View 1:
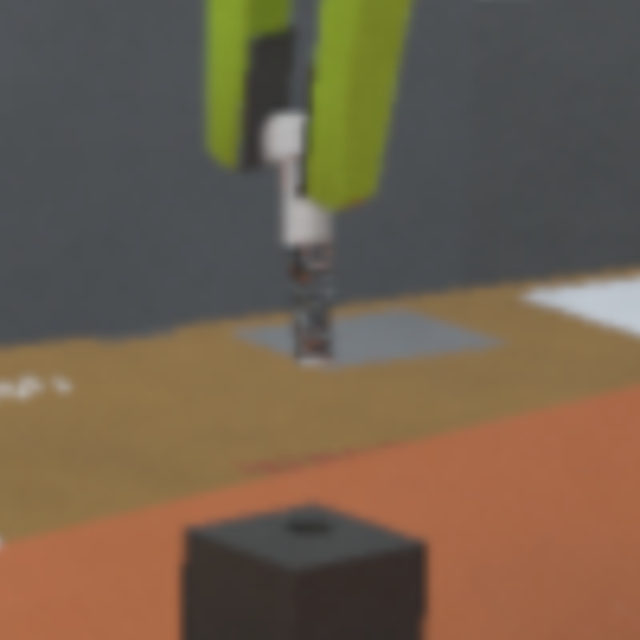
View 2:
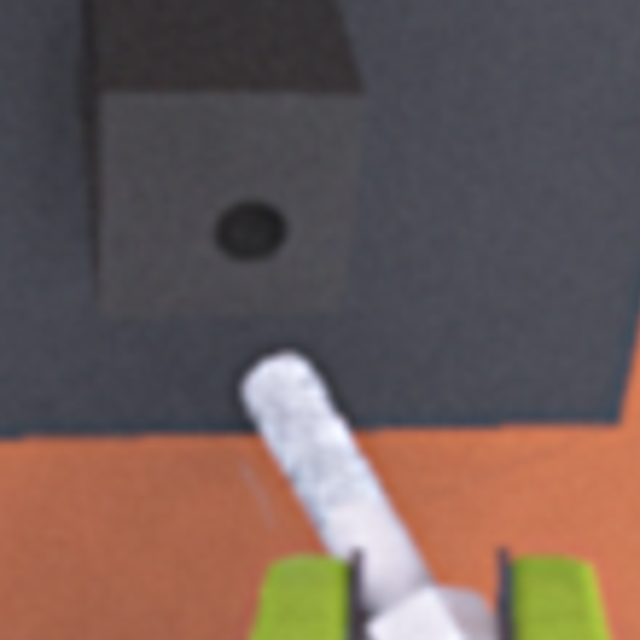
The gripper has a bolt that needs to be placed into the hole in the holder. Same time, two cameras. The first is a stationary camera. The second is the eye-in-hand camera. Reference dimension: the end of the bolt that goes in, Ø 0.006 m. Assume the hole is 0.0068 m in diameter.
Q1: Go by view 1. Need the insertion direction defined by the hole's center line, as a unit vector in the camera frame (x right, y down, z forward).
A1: [-0.01, 0.98, 0.19]
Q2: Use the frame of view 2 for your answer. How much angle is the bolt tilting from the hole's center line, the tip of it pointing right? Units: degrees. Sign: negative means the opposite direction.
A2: -14.8
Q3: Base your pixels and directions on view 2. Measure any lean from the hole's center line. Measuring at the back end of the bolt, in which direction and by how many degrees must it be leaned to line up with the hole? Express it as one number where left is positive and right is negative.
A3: +14.8°
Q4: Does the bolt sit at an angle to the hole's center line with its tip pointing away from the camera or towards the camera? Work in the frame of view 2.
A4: towards
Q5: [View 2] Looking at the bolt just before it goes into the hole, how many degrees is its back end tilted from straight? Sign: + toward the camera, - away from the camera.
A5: -11.5°
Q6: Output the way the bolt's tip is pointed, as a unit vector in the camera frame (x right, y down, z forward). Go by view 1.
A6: [0.04, 0.99, -0.13]
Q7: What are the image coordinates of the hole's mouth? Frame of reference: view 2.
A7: (250, 232)
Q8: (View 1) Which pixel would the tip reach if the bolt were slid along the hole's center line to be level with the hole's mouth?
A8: (309, 529)
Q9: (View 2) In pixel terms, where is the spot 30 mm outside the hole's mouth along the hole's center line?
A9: (291, 442)
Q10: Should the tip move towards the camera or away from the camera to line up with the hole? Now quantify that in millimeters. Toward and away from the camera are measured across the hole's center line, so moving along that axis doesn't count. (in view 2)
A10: 0 mm
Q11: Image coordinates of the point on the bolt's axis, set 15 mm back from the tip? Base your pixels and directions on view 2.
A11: (350, 512)
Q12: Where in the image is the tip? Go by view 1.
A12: (315, 364)
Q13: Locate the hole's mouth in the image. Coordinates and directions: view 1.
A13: (309, 528)
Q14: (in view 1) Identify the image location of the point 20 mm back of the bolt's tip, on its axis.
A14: (306, 214)
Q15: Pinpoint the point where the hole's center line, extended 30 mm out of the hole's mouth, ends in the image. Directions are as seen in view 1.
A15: (317, 309)
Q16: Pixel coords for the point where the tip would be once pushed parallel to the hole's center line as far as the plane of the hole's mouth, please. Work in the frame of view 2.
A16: (246, 228)
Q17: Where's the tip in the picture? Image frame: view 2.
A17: (276, 382)
